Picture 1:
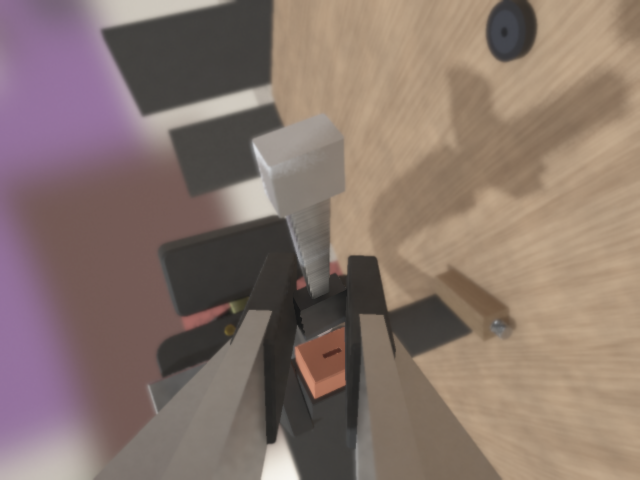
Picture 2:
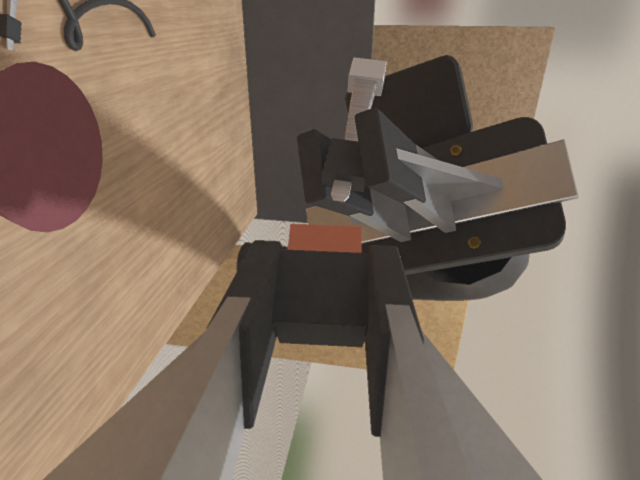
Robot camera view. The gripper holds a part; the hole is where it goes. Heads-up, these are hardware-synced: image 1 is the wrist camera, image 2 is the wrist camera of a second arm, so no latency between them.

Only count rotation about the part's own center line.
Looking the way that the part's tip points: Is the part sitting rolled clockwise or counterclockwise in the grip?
counterclockwise

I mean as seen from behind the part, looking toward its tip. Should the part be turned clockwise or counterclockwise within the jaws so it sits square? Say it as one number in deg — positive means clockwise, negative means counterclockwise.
29

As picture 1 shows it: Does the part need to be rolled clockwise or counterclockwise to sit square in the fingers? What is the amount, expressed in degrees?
clockwise, 29 degrees

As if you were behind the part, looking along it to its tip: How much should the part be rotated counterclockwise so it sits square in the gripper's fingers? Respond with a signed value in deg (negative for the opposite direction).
-29
